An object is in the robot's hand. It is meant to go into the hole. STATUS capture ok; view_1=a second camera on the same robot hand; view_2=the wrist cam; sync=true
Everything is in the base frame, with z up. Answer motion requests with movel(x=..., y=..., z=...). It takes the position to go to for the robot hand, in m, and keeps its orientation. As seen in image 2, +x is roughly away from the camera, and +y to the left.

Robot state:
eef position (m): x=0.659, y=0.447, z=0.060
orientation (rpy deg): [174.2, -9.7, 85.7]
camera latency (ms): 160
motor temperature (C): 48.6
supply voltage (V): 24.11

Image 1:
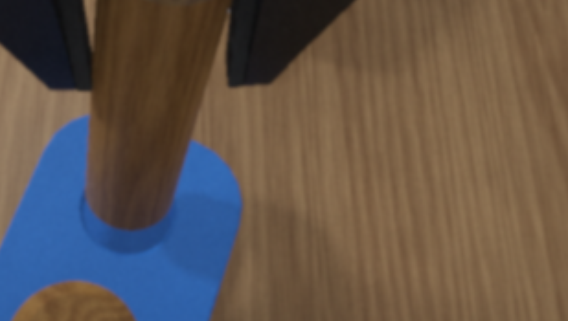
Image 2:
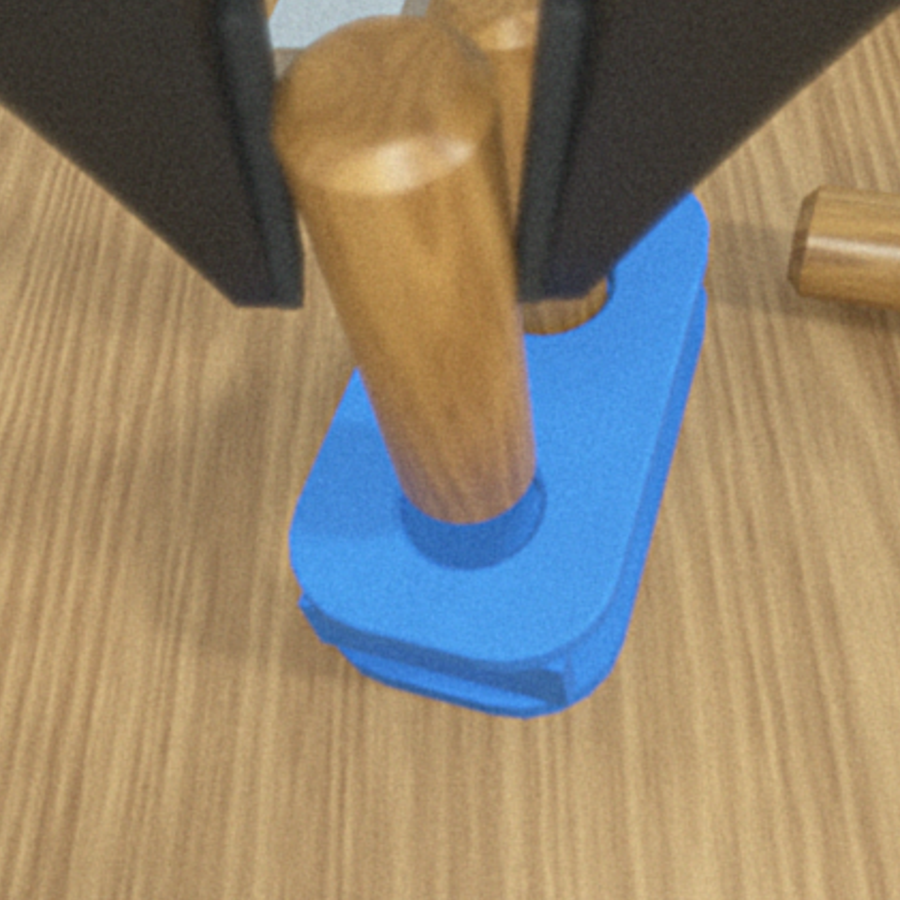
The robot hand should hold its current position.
movel(x=0.659, y=0.447, z=0.060)
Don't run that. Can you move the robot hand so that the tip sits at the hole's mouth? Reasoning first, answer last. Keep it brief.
Now at x=0.659, y=0.447, z=0.060
Move by x=0.000, y=0.001, z=-0.007
x: 0.659 + 0.000 = 0.659
y: 0.447 + 0.001 = 0.448
z: 0.060 - 0.007 = 0.053
Final answer: movel(x=0.659, y=0.448, z=0.053)
